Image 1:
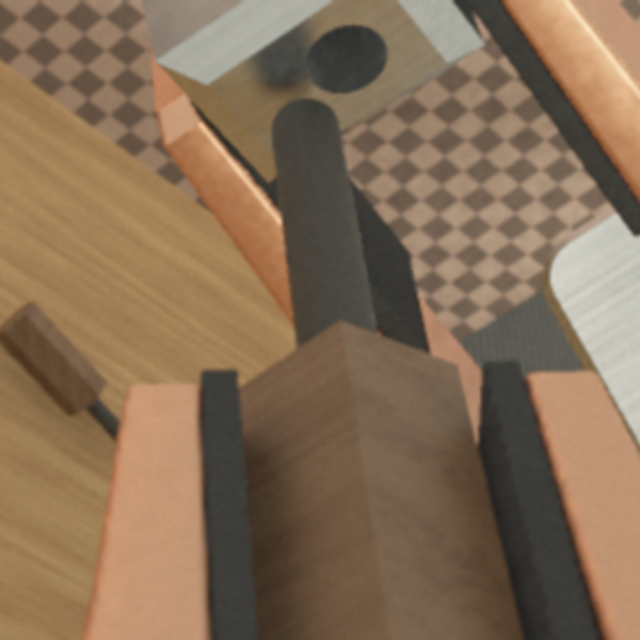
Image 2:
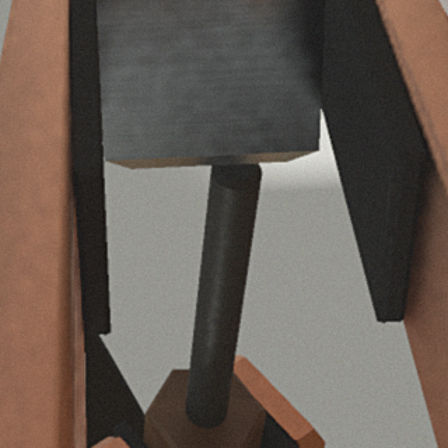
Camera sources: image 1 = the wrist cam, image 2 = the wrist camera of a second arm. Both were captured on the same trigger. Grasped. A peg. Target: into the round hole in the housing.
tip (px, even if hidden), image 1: (304, 126)
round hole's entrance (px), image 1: (346, 59)
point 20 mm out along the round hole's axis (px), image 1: (412, 271)
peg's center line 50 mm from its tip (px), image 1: (372, 577)
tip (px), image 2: (237, 166)
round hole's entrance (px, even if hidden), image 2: (186, 139)
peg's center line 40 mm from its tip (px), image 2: (204, 425)
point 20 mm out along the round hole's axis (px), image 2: (189, 329)
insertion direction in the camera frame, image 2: [-0.05, -0.89, -0.46]
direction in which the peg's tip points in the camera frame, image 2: [0.01, -0.72, -0.69]
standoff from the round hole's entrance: 2.5 mm
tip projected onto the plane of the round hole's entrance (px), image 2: (237, 140)
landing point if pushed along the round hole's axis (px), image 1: (297, 102)
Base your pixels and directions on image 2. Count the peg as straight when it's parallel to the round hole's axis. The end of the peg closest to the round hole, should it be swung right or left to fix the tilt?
It should be swung left.
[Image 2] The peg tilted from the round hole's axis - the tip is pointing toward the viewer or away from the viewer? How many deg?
toward, 16°
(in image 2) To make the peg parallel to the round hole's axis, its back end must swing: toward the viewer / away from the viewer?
toward
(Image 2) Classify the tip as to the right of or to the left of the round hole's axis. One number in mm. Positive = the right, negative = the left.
4.3
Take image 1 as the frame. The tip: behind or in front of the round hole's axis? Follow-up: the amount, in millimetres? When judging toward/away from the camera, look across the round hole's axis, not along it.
behind, 2.1 mm
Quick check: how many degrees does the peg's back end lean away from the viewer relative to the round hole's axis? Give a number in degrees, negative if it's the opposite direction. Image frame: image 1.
-17
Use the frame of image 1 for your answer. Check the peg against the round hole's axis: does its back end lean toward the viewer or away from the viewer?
toward
